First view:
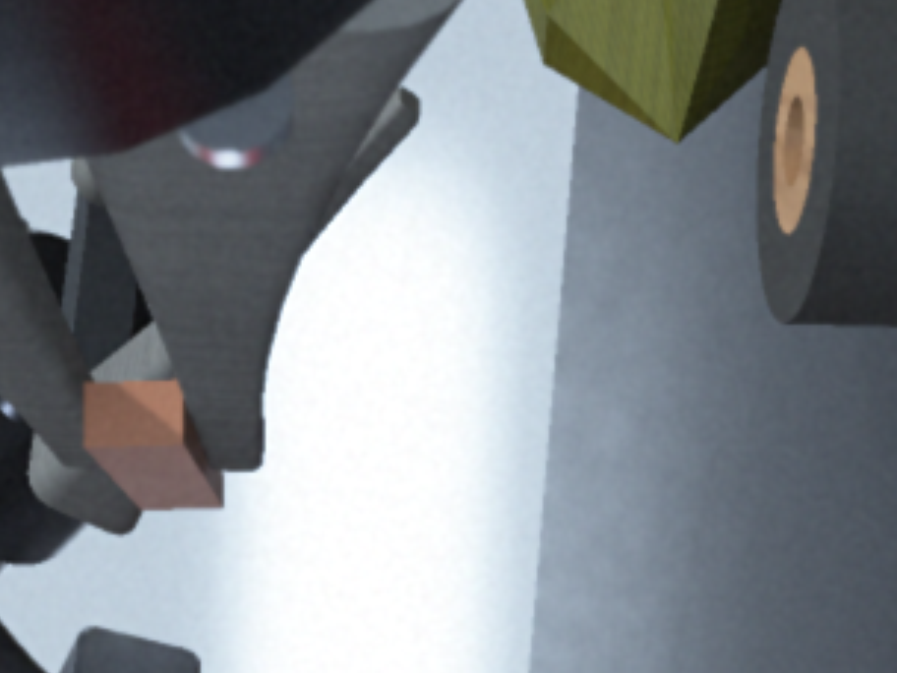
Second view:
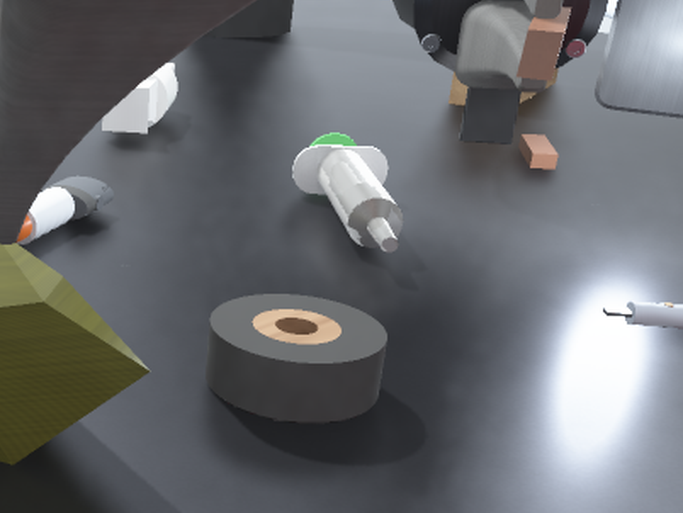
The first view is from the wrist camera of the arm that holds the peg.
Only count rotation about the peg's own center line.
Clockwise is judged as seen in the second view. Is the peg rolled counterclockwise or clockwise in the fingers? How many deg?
3° clockwise
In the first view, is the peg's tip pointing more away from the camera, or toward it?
Away
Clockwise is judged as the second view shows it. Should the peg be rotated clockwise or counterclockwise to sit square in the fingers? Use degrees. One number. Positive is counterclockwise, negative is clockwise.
+3
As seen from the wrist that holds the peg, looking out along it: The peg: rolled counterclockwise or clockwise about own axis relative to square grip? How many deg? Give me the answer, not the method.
3° counterclockwise
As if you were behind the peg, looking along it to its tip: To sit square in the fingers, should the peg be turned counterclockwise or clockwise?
Clockwise
